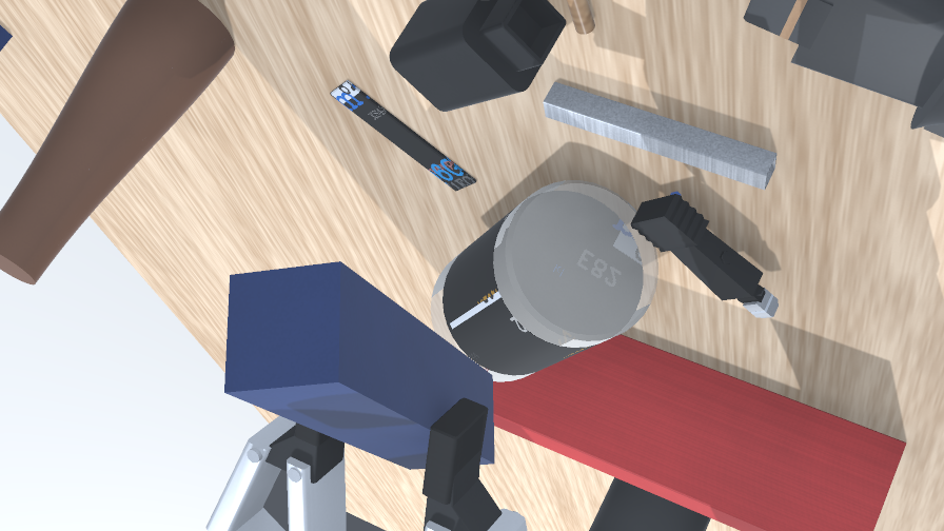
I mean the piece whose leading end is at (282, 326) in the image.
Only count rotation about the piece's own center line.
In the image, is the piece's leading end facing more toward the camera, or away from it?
Toward

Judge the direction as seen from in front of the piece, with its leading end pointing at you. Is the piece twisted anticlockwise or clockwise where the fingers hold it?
Anticlockwise

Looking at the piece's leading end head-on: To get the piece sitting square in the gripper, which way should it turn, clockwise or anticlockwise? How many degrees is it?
26 degrees clockwise

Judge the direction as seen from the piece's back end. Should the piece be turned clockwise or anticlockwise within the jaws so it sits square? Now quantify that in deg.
26 degrees anticlockwise

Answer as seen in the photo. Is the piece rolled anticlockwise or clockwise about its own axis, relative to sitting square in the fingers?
Anticlockwise
